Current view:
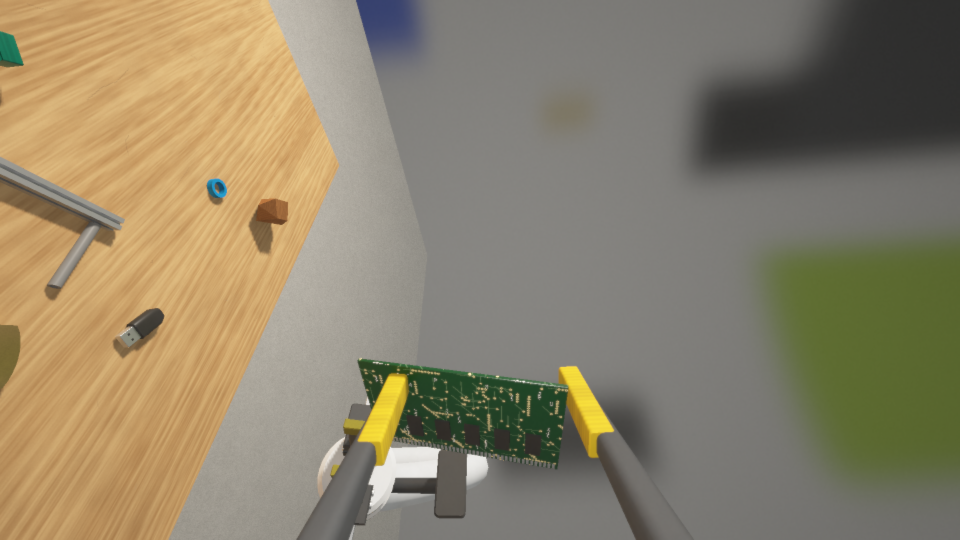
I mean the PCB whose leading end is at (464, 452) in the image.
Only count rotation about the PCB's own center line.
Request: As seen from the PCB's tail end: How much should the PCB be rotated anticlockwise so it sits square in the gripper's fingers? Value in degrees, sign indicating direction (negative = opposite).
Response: 12
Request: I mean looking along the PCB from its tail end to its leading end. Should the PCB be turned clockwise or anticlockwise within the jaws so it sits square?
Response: Anticlockwise
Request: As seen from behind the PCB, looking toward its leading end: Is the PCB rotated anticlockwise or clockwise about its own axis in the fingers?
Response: Clockwise
